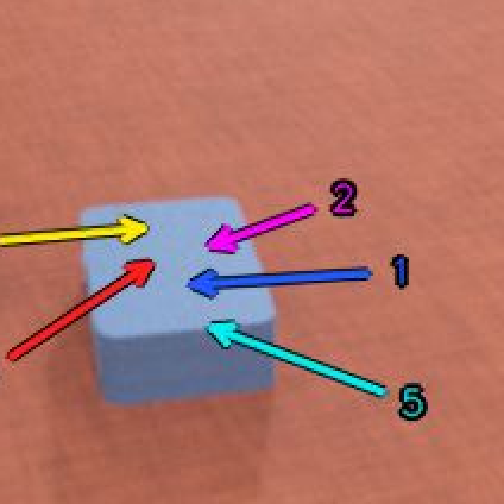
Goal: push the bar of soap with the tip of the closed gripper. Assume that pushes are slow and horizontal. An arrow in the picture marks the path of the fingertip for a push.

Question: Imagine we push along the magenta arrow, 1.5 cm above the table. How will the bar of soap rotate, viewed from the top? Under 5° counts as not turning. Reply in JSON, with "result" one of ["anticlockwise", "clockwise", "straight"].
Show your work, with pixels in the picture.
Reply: The push goes from (311, 209) to (212, 245).
In the picture, it goes mostly left.
The center of mass is at (174, 293). Projected to the push's height, it's at (173, 288).
The push's line passes above the center of mass.
Pushing left, above the center of mass, turns it counterclockwise.
Answer: {"result": "anticlockwise"}
